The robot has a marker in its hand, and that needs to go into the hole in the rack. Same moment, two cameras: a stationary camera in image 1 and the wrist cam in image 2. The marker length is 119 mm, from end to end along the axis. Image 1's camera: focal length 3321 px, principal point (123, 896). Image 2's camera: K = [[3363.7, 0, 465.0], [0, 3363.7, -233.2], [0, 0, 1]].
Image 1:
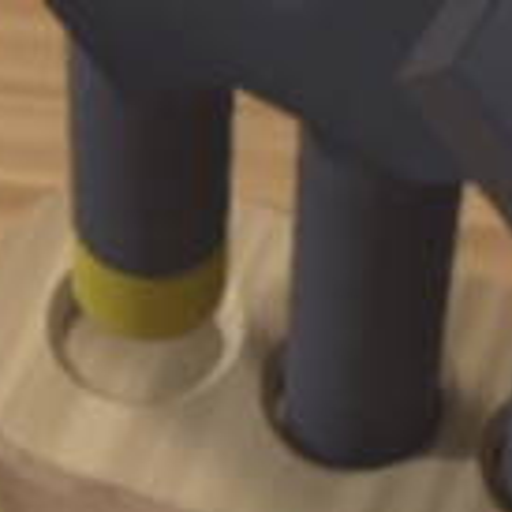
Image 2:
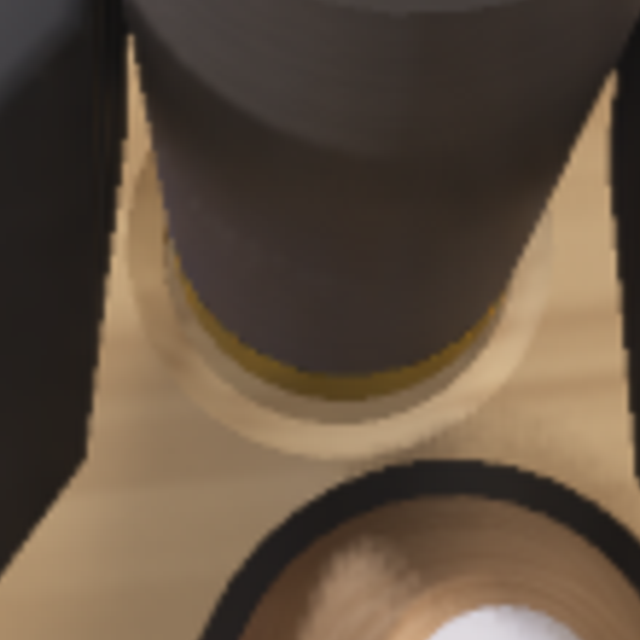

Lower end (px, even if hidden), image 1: (150, 283)
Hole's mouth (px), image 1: (145, 322)
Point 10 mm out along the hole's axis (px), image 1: (144, 266)
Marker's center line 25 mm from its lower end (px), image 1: (150, 131)
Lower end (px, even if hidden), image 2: (344, 230)
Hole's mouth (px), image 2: (340, 240)
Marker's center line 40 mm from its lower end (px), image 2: (365, 62)
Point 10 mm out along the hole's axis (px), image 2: (344, 207)
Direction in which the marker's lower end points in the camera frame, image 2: [-0.05, 0.28, 0.96]
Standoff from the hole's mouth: 7.4 mm
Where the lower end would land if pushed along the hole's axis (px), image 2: (341, 254)
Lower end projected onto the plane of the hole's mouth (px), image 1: (151, 324)
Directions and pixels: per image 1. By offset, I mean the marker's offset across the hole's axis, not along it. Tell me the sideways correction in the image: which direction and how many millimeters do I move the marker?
Left, 0.6 mm
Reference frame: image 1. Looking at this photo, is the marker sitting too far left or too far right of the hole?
It's sitting too far right.
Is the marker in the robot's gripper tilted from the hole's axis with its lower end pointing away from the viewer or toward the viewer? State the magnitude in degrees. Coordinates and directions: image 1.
0°
